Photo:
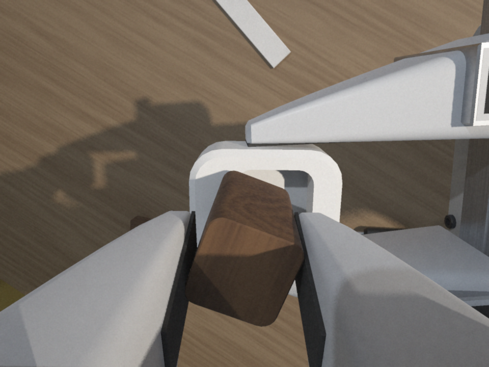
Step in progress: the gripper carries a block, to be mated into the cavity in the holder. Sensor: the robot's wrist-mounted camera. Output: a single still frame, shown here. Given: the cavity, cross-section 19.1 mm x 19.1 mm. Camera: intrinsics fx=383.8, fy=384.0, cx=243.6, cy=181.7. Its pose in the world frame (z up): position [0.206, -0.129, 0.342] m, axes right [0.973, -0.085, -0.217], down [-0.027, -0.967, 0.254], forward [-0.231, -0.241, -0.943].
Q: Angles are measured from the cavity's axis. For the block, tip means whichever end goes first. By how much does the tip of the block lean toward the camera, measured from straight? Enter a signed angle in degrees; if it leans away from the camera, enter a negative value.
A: 2°
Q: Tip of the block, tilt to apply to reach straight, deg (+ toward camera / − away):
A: -2°
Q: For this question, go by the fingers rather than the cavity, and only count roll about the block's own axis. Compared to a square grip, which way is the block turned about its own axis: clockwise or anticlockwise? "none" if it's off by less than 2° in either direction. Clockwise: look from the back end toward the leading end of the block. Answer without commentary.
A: Clockwise
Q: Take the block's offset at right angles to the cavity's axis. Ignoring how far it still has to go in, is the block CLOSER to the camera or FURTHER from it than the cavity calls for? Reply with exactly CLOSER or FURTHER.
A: CLOSER
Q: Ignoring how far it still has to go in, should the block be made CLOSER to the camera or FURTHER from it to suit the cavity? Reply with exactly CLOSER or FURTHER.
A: FURTHER
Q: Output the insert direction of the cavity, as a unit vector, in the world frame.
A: [-0.21, 0.00, -0.98]
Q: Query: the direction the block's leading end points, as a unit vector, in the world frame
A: [-0.18, 0.03, -0.98]
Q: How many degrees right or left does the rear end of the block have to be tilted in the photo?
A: 2° right.
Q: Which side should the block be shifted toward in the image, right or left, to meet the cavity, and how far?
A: Right, 6.6 mm
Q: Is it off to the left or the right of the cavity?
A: left
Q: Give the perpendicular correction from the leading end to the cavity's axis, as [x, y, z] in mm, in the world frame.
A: [6.5, -0.6, -1.4]
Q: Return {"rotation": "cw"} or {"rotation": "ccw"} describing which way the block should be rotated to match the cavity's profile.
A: {"rotation": "ccw"}
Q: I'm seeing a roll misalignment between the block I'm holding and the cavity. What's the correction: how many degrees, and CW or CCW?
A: 20° CCW
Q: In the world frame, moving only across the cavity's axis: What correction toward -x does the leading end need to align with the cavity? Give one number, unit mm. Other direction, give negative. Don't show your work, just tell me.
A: -6.5
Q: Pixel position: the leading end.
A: [247, 210]
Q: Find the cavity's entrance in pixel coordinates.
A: [274, 207]
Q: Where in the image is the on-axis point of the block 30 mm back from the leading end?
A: [242, 272]
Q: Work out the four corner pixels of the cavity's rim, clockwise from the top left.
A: [236, 169], [314, 170], [310, 243], [235, 242]
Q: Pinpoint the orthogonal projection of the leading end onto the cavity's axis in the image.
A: [275, 210]
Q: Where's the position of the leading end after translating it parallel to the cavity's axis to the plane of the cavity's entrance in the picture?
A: [247, 207]
